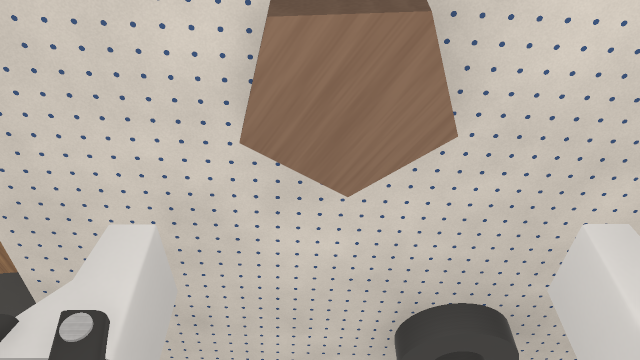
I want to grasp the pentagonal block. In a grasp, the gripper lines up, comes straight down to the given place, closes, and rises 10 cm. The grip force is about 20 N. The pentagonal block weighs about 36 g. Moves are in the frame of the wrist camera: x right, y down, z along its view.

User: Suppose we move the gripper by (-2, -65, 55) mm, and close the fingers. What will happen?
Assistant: It's held firmly, and lifts cleanly.

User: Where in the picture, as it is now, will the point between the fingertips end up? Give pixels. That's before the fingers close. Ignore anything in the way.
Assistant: (341, 25)

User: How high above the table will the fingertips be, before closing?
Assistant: 9 mm
